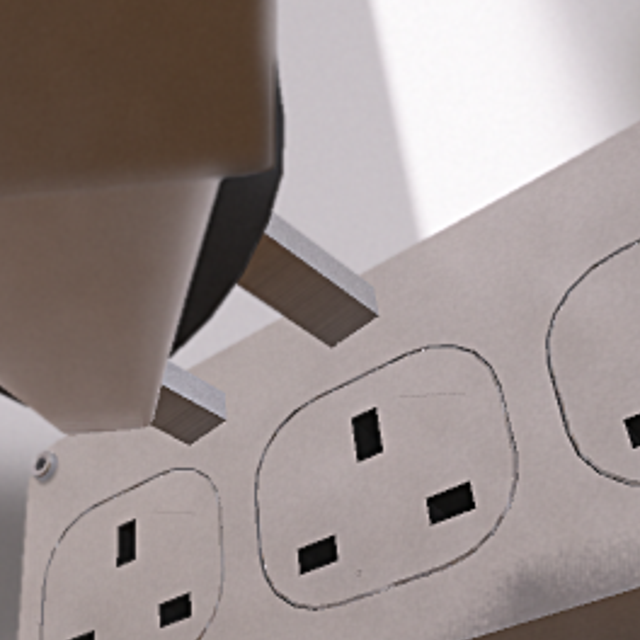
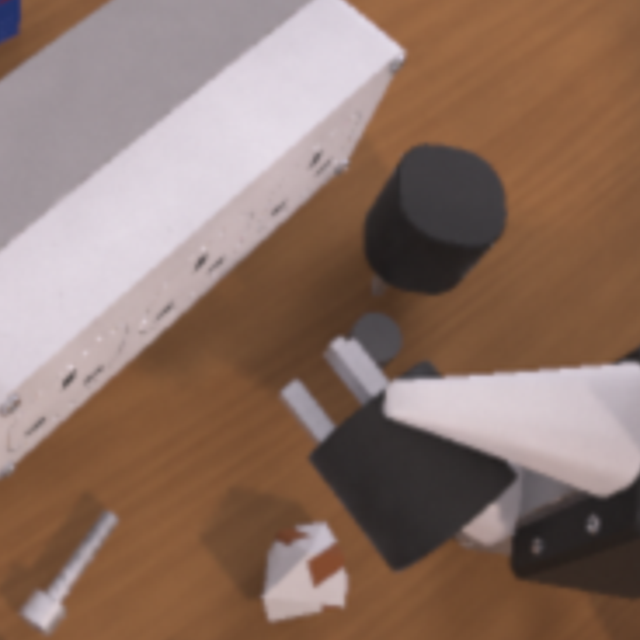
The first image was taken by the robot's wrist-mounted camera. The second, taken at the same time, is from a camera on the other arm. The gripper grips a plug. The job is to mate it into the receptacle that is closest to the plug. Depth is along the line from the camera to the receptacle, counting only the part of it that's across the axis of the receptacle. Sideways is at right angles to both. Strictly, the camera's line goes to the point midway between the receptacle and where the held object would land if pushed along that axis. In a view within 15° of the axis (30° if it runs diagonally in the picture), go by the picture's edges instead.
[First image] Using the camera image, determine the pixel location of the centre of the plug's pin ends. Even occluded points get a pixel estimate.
[271, 310]
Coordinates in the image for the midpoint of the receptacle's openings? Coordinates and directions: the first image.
[373, 475]
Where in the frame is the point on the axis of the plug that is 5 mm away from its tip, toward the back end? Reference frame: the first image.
[240, 290]
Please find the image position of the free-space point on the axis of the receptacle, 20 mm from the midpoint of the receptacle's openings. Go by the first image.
[298, 415]
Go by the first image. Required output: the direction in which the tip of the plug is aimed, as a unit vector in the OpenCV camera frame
[0.73, 0.34, 0.59]
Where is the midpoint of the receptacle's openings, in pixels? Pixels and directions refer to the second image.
[196, 273]
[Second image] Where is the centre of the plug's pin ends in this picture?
[324, 354]
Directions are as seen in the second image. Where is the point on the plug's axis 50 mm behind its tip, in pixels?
[435, 497]
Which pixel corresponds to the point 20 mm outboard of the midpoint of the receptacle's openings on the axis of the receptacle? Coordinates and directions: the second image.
[248, 323]
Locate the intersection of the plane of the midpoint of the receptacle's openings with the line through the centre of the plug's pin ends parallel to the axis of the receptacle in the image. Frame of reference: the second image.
[219, 254]
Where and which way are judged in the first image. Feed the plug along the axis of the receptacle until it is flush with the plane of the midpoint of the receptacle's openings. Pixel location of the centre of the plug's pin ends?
[436, 459]
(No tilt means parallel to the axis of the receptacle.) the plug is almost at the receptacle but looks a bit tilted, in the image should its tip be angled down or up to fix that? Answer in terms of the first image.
its tip should be angled down.
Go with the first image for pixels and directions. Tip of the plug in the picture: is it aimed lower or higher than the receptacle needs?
higher
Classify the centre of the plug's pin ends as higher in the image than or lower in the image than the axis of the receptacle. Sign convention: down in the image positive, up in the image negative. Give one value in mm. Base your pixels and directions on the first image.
-7.7
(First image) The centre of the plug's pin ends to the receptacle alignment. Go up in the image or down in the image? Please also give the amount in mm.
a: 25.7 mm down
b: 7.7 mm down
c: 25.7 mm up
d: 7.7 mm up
b
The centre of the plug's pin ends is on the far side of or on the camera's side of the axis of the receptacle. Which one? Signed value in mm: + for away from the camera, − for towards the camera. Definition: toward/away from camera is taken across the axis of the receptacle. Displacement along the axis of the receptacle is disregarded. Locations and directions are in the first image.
-7.0
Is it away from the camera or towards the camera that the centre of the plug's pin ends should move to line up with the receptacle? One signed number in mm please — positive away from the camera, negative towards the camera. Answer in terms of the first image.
+7.0
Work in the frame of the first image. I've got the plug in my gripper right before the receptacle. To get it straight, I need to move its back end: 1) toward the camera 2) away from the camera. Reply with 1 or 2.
1
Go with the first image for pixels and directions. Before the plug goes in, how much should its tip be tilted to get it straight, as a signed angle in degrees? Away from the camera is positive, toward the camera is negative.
+5.0°
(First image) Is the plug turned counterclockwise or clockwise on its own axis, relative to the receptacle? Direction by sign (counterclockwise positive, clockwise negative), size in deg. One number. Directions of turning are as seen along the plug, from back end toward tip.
+1.2
